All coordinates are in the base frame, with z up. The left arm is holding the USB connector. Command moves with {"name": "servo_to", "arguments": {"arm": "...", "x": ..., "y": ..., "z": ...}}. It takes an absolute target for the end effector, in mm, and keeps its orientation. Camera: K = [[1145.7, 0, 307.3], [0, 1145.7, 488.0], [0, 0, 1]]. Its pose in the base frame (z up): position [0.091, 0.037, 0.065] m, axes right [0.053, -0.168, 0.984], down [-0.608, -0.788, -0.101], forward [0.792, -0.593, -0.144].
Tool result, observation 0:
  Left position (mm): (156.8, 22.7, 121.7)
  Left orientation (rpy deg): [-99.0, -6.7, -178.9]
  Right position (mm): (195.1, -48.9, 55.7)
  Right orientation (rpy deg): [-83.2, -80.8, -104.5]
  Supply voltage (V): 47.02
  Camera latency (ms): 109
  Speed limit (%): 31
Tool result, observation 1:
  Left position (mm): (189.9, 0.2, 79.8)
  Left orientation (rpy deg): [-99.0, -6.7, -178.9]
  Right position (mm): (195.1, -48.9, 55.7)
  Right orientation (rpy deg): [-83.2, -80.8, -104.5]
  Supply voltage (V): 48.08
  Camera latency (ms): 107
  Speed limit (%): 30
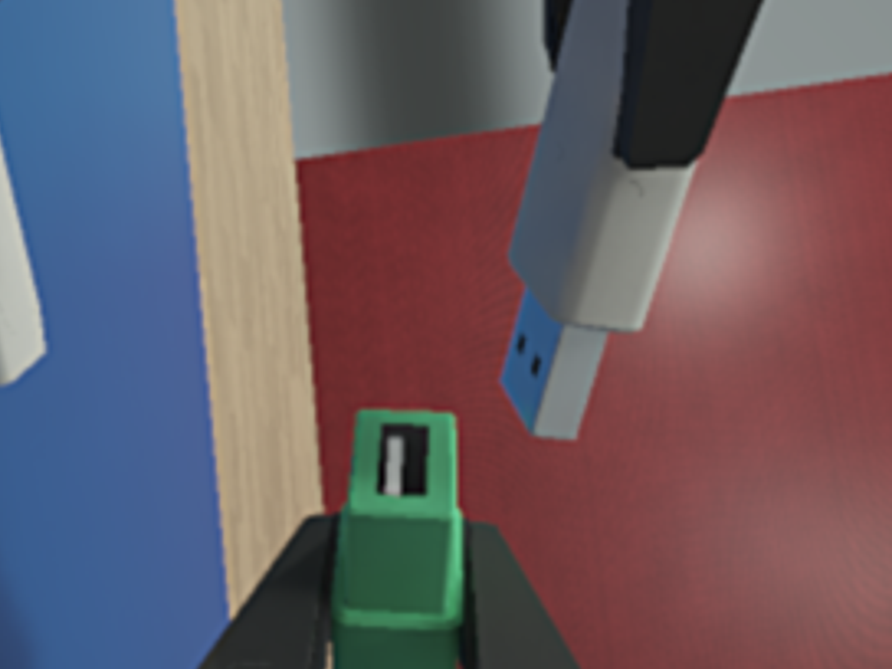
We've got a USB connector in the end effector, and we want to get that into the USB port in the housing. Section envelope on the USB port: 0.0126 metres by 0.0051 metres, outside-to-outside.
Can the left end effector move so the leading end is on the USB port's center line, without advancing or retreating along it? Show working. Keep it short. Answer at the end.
Now at (189.9, 0.2, 79.8)
Move by (0.5, 2.0, -12.4)
x: 189.9 + 0.5 = 190.4
y: 0.2 + 2.0 = 2.2
z: 79.8 - 12.4 = 67.4
=> {"name": "servo_to", "arguments": {"arm": "left", "x": 190.4, "y": 2.2, "z": 67.4}}
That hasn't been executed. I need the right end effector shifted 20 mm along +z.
{"name": "servo_to", "arguments": {"arm": "right", "x": 195.1, "y": -48.9, "z": 75.7}}
